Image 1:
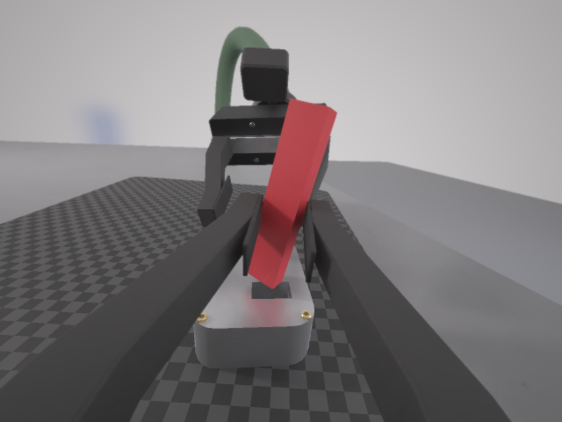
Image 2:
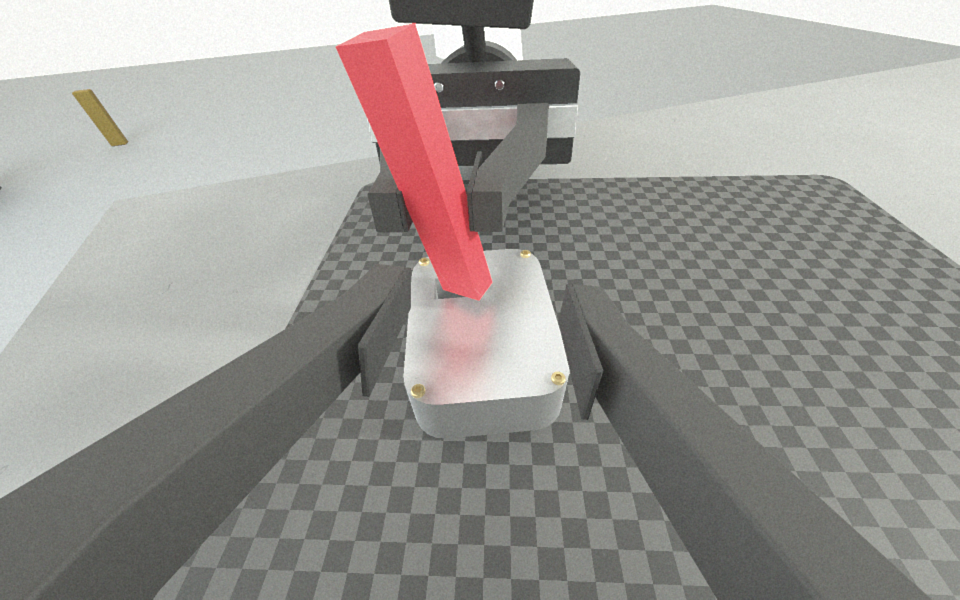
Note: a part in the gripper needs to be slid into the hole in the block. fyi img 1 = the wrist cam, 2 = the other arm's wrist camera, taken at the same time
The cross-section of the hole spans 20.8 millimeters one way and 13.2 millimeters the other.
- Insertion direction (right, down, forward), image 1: [-0.07, 0.93, 0.36]
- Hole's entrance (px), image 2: [458, 286]
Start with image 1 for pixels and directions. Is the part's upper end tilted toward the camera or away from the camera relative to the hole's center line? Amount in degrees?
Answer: Away, 2°
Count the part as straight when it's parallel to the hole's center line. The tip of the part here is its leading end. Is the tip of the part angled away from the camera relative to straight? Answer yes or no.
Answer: no
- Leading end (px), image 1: [264, 276]
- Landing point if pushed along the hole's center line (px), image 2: [468, 294]
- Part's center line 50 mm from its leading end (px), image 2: [427, 177]
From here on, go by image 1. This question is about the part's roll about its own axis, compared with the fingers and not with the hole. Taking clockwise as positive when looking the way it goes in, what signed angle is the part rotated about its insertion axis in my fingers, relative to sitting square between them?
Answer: 28°
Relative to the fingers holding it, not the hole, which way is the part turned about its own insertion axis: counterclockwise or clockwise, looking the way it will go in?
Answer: Clockwise
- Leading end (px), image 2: [467, 286]
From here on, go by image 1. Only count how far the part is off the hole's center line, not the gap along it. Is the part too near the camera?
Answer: No
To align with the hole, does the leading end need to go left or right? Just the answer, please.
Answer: Right
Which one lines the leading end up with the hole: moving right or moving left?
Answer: Right
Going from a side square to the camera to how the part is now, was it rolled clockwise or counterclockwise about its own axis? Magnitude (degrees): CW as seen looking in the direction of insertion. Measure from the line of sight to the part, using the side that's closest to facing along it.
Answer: Clockwise, 25°
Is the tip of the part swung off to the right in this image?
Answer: No.
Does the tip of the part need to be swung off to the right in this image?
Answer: Yes.
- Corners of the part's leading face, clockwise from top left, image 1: [245, 271], [256, 264], [282, 280], [272, 289]
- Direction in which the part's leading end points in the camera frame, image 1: [-0.26, 0.91, 0.32]
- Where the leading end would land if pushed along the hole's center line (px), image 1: [263, 283]
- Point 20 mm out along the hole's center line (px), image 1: [273, 258]
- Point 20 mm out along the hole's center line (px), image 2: [454, 250]
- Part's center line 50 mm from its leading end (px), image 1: [289, 190]
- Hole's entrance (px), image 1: [271, 289]
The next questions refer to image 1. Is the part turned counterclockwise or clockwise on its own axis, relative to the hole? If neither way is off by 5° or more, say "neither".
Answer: Clockwise
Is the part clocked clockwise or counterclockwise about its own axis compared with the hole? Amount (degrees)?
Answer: Clockwise, 36°
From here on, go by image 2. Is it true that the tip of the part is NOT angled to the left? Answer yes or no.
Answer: yes
